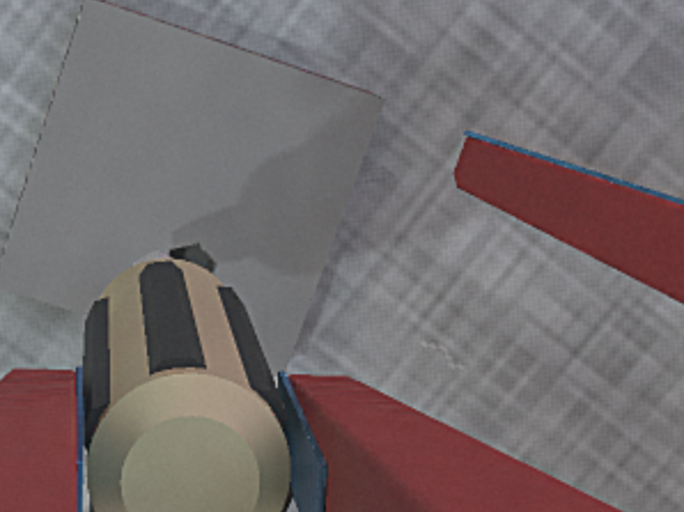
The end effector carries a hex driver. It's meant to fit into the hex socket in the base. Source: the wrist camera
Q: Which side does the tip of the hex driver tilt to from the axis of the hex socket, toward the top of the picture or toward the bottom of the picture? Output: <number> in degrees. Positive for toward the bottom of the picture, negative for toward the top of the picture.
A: 0

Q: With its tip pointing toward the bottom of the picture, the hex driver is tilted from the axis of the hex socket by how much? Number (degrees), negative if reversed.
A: 0

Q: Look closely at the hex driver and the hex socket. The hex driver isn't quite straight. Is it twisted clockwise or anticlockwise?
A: anticlockwise

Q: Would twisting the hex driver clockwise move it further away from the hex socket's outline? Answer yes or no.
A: No

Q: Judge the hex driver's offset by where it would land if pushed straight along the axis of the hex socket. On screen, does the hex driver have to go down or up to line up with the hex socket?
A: Down

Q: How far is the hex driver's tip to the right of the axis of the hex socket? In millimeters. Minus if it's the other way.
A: -5.4

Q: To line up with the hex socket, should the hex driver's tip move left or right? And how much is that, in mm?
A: Right, 5.4 mm

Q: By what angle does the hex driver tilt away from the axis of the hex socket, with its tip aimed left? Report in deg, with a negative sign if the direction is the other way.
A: -1
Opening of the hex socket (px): [188, 269]
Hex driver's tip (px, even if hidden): [156, 276]
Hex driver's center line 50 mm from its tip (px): [170, 360]
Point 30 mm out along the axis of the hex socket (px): [203, 314]
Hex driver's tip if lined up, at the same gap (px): [195, 290]
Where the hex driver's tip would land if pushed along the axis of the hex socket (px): [152, 256]
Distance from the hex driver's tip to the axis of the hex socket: 5.8 mm
